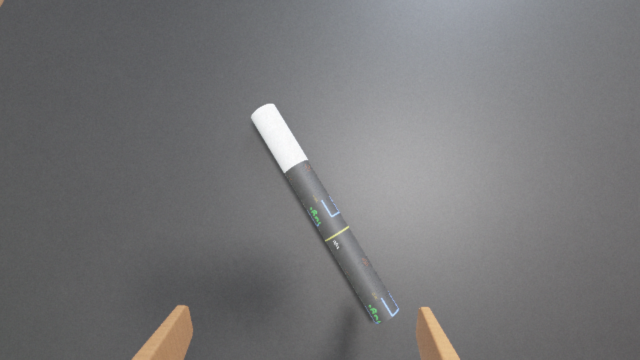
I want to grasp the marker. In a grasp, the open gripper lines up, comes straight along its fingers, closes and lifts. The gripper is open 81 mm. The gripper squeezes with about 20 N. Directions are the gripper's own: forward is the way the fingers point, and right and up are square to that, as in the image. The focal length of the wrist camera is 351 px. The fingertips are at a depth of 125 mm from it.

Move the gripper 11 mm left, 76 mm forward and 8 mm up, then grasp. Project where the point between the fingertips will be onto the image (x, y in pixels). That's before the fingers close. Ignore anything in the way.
(292, 203)

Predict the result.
The fingers miss it, and close on air.

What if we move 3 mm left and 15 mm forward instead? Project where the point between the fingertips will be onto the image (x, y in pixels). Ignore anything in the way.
(296, 290)

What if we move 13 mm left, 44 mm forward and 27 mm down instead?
(284, 294)

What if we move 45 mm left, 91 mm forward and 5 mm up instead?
(237, 195)
